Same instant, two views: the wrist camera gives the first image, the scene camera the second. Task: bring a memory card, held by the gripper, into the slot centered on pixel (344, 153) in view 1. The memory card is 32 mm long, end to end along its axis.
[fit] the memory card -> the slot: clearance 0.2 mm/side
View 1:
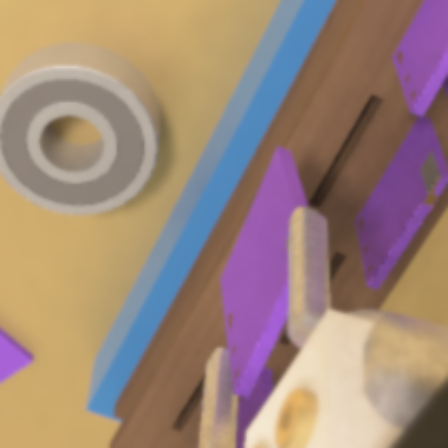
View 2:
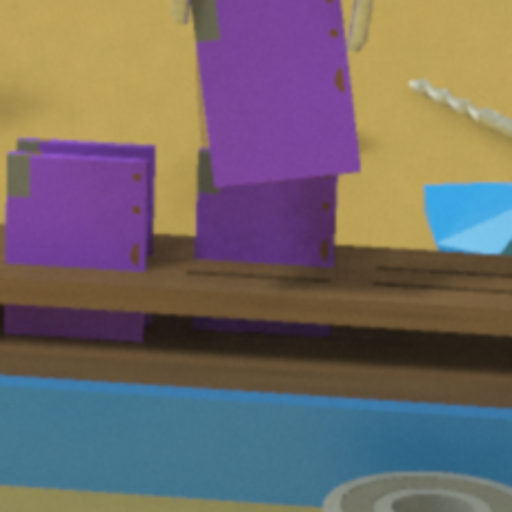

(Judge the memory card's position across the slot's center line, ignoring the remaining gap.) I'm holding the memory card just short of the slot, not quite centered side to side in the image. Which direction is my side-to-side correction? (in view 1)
Rightward.
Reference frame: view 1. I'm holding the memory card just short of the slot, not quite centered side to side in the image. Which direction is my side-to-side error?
Leftward.
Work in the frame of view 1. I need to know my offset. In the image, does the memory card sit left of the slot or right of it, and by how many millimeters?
Left of it, 15.9 mm
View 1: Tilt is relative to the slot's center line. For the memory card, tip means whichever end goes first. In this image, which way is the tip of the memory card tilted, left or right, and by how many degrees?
Left, 5 degrees
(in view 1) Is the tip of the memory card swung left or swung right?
It's swung left.
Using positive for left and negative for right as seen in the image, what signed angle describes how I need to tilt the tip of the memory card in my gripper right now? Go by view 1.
-5°
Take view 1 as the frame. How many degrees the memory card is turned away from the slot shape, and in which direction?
3° counterclockwise
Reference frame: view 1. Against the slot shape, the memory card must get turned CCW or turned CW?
CW
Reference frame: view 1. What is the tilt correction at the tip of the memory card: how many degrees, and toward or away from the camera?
8° toward the camera
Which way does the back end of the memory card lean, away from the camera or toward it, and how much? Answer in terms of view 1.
Toward the camera, 8 degrees.
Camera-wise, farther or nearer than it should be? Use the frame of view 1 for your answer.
Nearer
